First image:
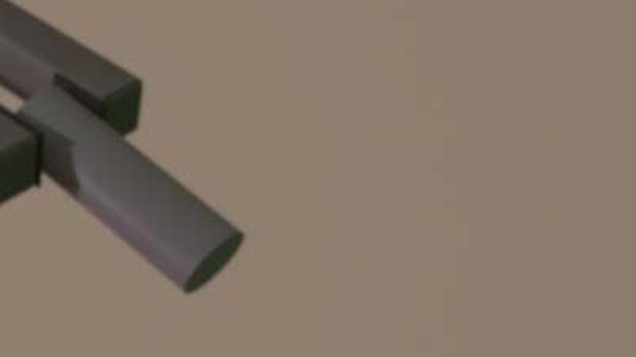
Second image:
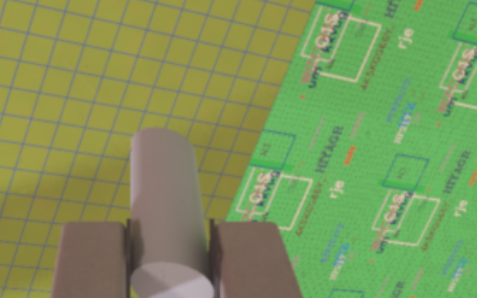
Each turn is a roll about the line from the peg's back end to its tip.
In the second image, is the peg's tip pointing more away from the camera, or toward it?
Away

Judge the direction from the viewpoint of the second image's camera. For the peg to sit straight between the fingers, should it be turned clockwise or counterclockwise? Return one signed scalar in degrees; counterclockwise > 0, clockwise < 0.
20.3
